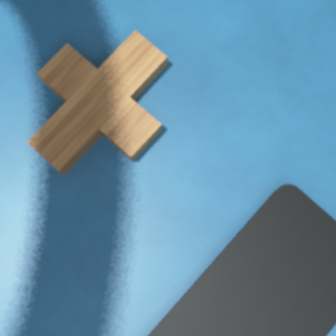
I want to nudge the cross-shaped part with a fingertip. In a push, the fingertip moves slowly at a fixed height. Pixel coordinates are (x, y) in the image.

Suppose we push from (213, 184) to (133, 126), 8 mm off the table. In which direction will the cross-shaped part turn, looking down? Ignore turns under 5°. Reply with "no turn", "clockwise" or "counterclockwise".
no turn
